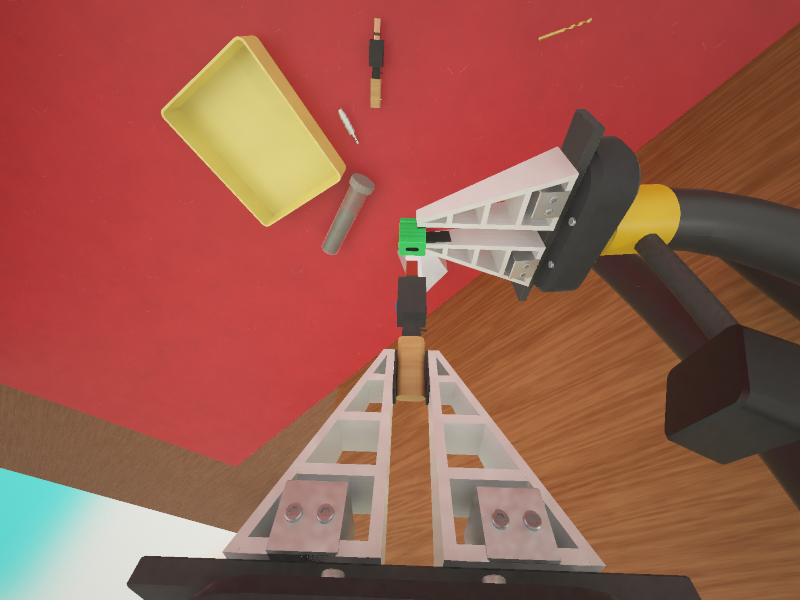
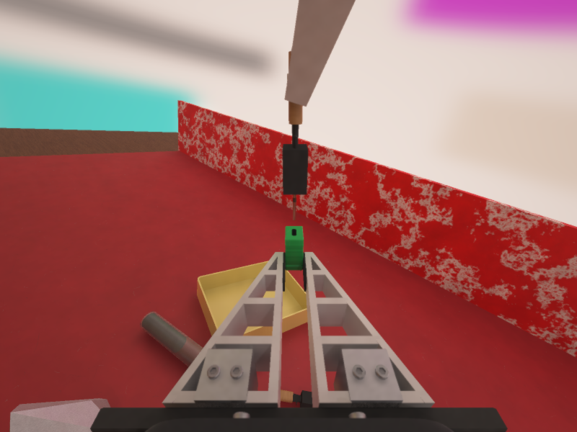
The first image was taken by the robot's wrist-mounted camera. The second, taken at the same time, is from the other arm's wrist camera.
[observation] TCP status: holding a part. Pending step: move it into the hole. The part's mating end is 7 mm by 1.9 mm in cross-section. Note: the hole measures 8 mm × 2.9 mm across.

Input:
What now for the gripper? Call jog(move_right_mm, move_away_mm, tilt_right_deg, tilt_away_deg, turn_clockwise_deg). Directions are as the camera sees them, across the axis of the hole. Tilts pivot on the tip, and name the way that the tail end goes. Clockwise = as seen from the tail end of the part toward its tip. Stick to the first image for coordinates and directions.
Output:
jog(0.0, 0.0, 0, 0, 0)
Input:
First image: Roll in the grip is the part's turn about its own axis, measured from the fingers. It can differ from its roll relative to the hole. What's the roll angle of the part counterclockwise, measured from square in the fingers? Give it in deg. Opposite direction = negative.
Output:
0.0
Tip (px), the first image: (412, 261)
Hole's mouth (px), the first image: (412, 249)
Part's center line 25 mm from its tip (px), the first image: (411, 294)
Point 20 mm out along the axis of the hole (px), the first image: (411, 273)
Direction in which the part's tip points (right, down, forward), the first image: [0.03, -0.77, 0.64]
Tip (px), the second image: (294, 217)
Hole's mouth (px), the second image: (294, 232)
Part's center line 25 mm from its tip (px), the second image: (294, 177)
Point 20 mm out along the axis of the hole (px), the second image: (294, 202)
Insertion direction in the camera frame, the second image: [0.00, 0.89, 0.46]
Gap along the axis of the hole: 10.2 mm
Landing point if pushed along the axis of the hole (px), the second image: (294, 232)
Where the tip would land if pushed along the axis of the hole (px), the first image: (412, 249)
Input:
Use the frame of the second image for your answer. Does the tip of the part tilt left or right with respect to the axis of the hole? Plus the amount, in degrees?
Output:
0.0°
